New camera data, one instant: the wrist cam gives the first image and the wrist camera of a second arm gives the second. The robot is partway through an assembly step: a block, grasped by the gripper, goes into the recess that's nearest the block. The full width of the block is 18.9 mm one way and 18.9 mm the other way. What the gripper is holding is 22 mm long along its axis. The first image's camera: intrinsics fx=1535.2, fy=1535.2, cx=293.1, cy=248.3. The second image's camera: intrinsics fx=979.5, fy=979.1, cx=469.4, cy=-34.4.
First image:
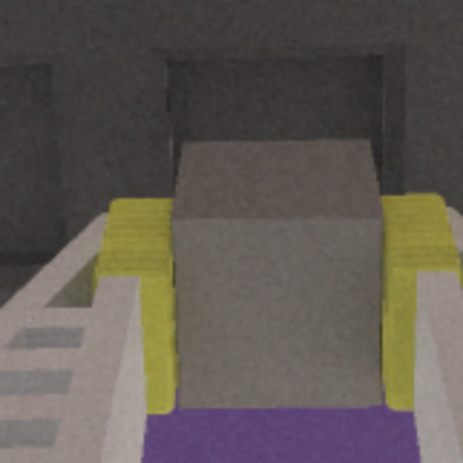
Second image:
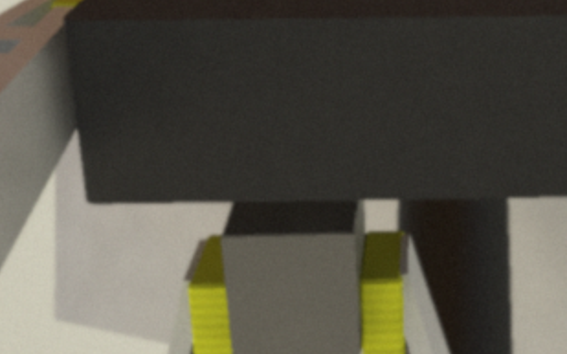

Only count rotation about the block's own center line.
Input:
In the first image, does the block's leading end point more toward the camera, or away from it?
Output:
Away
